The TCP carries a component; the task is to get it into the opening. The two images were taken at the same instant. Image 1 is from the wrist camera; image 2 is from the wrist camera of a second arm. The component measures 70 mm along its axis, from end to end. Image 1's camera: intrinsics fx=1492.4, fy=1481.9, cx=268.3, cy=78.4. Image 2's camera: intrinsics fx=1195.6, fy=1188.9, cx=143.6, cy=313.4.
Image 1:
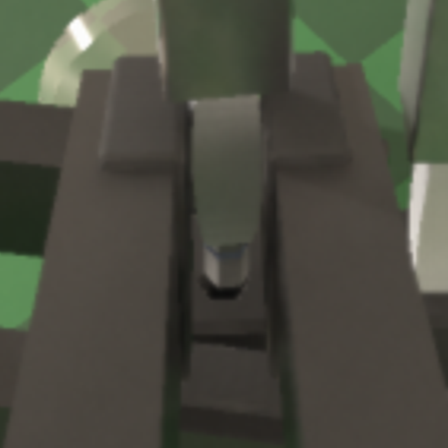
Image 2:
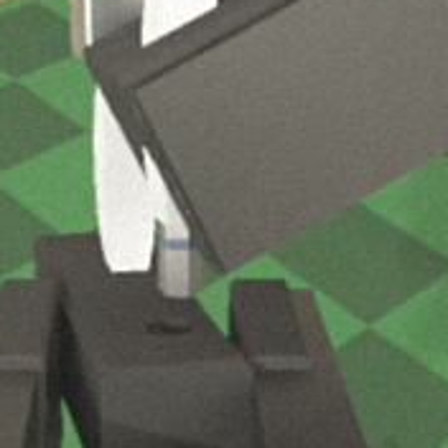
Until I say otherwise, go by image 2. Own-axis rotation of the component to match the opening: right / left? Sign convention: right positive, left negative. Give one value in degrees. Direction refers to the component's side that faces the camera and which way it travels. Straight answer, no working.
-5
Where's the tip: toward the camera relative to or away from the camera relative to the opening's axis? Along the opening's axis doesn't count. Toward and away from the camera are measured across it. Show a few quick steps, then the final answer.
Image 2: tip at (180, 291), opening at (168, 326)
Image 1: tip at (227, 271), opening at (223, 280)
Let g be the gap along the axis, d the offset away from image 2's camera, and s the offset to the right in image 2
s ≈ 1.4 mm
In image 2 it looks 4.3 mm out along the axis: 0.94 g + 0.35 d = 4.3
In image 1 it looks 0.5 mm across the axis (right is positive): 0.97 d - 0.24 s = 0.5
Solving: g = 4.3 mm, d = 0.9 mm
=> Away
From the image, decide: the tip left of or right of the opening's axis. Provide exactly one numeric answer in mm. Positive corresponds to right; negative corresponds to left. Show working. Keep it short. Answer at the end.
Tip at (180, 291), opening at (168, 326)
Gap along the axis ≈ 4.3 mm
Pushed straight in, it lands at (180, 324)
Its miss has a component of 11.9 px right
Scale that way ≈ 8.25 px/mm
Offset = 11.9 / 8.25 = 1.4 mm
=> 1.4
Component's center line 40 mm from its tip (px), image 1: (222, 40)
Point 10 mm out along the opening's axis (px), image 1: (222, 232)
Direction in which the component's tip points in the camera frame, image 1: [-0.01, 0.66, 0.75]
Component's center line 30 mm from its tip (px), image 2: (180, 38)
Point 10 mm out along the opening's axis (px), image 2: (168, 247)
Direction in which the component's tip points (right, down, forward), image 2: [0.01, 0.94, 0.34]
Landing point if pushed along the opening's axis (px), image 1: (228, 291)
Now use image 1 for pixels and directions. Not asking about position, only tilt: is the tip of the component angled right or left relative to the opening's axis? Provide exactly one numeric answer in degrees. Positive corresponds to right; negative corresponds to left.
0
